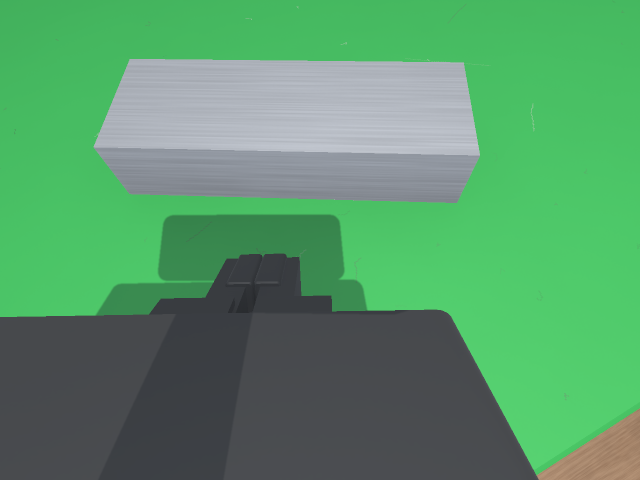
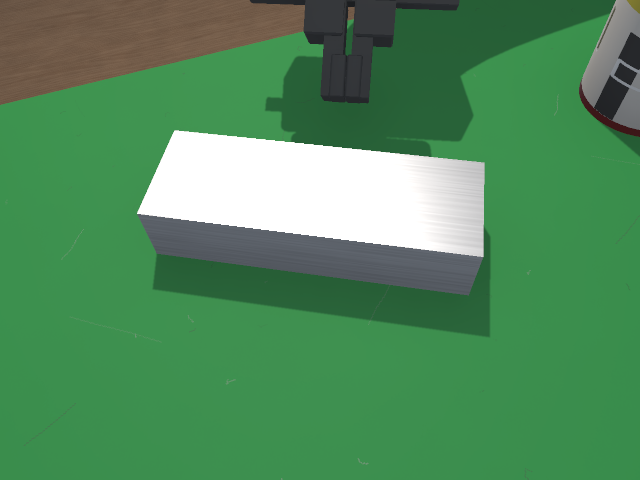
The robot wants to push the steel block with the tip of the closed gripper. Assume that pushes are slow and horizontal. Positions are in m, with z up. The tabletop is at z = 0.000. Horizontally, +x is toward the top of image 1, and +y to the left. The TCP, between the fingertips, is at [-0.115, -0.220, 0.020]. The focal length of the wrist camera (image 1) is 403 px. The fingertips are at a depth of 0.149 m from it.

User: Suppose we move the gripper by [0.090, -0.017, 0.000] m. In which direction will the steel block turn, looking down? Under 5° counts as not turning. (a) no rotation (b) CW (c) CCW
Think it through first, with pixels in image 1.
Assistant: The push goes from [265, 279] to [314, 103].
In image 1, it goes mostly up.
The center of mass is at [291, 130]. Projected to the push's height, it's at [291, 125].
The push's line passes right of the center of mass.
Pushing up, right of the center of mass, turns it counterclockwise.
Answer: c

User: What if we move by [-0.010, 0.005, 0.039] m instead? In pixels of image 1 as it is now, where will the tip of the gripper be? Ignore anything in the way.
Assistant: [223, 259]
